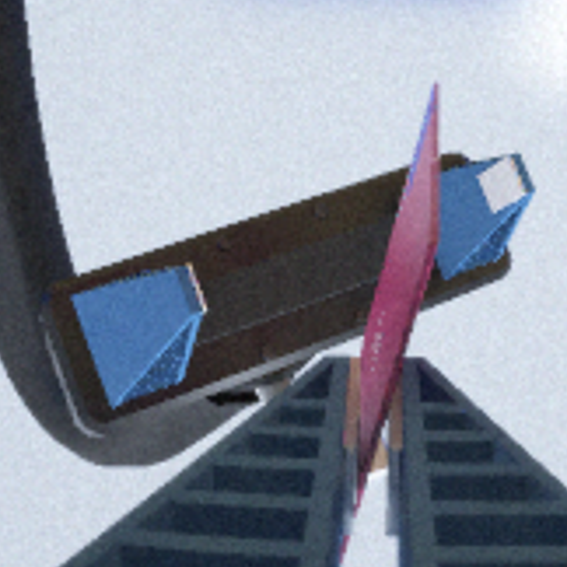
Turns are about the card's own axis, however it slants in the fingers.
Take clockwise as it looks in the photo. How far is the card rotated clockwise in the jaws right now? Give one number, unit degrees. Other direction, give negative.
12
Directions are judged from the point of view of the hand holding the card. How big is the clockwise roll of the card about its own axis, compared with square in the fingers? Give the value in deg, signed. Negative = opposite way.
12
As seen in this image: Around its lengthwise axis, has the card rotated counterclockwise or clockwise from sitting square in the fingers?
clockwise
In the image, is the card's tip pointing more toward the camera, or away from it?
away
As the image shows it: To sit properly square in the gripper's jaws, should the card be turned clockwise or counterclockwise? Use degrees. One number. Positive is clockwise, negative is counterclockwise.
-12
